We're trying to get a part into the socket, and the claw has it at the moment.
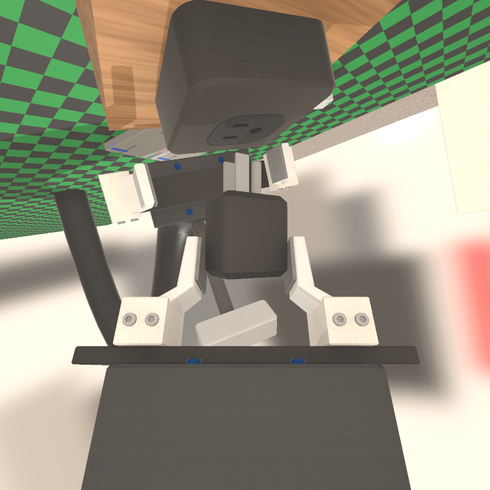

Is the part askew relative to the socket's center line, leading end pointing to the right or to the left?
right

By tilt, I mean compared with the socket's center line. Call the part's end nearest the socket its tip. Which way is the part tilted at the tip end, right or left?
Right

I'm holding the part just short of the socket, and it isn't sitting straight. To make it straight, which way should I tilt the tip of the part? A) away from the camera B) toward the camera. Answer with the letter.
B

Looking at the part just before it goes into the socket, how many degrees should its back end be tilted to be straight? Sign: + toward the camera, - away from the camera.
-7°

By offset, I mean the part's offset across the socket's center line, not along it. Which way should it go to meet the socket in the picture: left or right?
Right

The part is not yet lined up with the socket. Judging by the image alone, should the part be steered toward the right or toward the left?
Toward the right

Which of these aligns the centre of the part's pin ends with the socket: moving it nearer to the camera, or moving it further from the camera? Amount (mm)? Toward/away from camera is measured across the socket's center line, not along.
further, 1.4 mm

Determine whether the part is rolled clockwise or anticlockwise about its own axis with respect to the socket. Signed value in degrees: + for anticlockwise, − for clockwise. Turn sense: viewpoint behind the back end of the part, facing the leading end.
-3

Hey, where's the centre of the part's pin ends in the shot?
(245, 160)

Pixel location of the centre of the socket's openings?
(245, 131)

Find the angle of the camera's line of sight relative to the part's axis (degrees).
70 degrees

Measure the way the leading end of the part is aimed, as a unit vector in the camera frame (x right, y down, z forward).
[0.00, -1.00, 0.03]

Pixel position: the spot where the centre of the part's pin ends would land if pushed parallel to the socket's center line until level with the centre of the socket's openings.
(238, 131)

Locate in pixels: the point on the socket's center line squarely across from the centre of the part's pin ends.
(251, 159)
